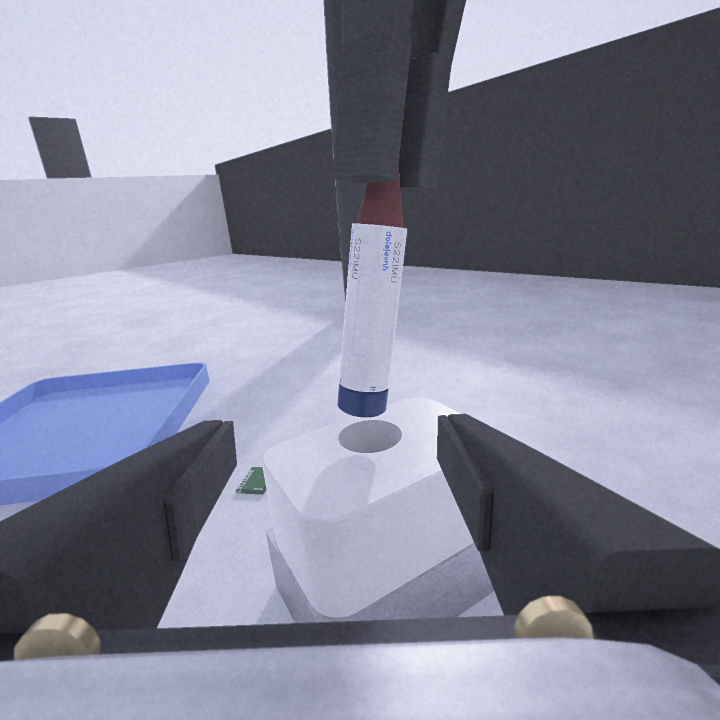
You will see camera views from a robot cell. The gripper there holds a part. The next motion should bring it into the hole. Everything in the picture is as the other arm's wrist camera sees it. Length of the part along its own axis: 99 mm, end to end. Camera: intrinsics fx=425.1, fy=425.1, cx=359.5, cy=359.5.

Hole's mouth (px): (369, 435)
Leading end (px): (361, 408)
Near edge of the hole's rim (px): (371, 452)
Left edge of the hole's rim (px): (338, 438)
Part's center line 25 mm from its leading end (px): (368, 342)
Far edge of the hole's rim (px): (368, 420)
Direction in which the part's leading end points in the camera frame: [-0.09, 0.96, 0.27]
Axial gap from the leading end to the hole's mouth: 12 mm
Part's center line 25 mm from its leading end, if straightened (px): (355, 344)
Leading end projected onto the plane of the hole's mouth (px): (364, 436)
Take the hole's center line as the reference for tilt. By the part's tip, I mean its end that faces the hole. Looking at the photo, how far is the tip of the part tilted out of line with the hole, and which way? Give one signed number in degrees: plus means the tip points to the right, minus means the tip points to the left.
-10°
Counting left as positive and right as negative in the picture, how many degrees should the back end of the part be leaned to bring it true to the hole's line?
10°
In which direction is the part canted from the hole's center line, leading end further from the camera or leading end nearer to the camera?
Nearer
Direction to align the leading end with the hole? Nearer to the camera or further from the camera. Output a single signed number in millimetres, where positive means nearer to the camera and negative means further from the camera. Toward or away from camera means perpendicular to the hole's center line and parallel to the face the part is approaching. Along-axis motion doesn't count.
-1
